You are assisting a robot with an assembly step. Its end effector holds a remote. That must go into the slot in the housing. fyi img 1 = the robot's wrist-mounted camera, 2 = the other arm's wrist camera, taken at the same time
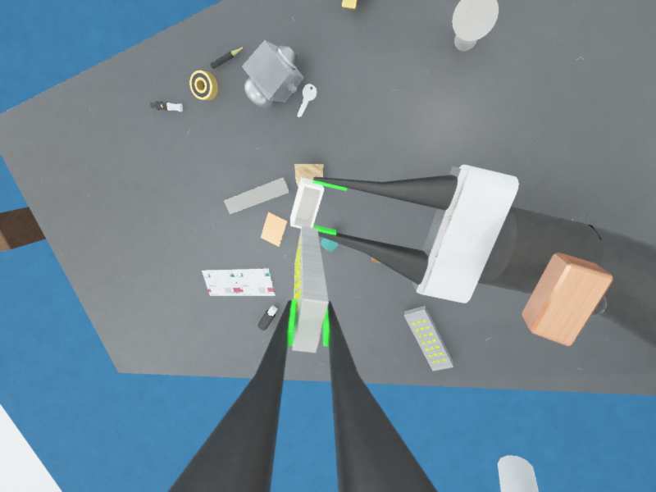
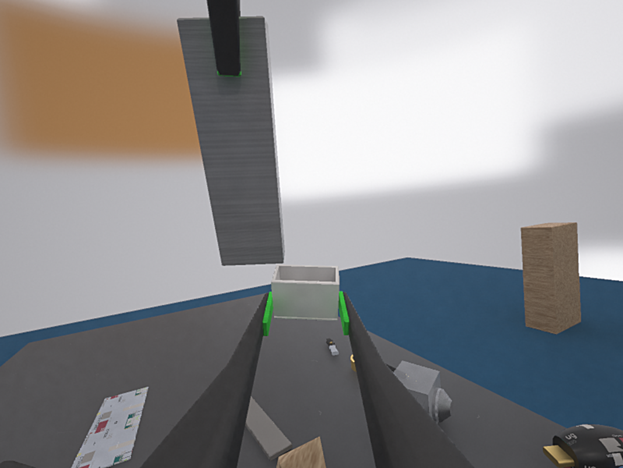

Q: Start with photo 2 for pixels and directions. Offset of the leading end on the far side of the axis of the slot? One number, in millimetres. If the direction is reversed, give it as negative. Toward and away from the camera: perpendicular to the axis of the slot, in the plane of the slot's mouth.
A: -0.7
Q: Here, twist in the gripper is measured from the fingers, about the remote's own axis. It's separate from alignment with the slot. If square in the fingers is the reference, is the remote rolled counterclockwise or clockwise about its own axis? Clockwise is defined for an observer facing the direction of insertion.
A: Clockwise
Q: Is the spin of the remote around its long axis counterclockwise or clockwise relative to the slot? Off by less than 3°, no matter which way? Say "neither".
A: Counterclockwise
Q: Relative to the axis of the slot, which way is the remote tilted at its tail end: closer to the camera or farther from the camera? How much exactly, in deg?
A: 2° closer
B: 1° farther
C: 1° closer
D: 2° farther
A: D
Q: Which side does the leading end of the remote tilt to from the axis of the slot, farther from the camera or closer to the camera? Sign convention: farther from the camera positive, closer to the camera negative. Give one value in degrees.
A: -2
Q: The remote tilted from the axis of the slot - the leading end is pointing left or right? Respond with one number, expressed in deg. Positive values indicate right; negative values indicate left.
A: +1
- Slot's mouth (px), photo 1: (307, 207)
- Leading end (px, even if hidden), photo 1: (305, 245)
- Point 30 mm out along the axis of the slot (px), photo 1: (309, 218)
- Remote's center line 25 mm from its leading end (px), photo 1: (306, 258)
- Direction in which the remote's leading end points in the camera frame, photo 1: [-0.08, -0.40, 0.91]
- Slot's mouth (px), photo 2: (306, 273)
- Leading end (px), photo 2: (254, 259)
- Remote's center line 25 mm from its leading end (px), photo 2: (249, 216)
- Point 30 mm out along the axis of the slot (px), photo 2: (305, 226)
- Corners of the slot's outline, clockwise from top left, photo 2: (278, 265), (335, 267), (335, 281), (274, 279)
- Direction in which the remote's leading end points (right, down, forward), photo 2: [0.03, 0.90, 0.43]
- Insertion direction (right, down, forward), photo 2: [0.00, 0.89, 0.46]
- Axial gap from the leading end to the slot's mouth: 12.4 mm
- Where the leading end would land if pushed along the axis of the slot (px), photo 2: (256, 278)
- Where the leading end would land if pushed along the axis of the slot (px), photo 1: (305, 239)
